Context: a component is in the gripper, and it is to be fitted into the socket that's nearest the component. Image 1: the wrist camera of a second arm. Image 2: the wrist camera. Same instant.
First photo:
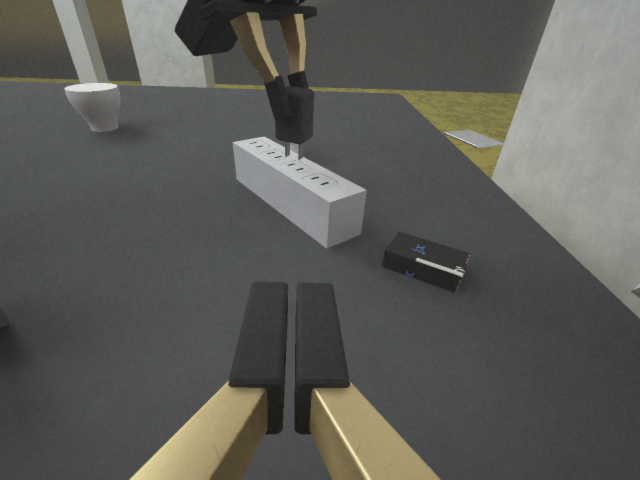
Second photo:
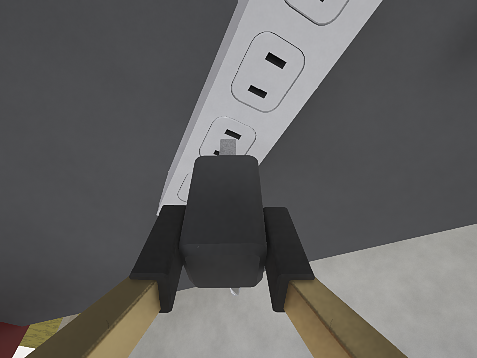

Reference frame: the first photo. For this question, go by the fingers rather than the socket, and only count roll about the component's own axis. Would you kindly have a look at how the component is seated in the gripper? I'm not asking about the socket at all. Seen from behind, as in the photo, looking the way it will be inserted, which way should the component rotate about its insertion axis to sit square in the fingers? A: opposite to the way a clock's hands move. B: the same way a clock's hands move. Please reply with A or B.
B
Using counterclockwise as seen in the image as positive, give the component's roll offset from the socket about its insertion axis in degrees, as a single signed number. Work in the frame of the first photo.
27
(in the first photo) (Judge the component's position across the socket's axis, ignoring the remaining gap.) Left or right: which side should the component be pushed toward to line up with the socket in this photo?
right
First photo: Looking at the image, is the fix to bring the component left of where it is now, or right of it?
The fix is to bring it right.
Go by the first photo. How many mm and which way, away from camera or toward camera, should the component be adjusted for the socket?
2 mm toward the camera.
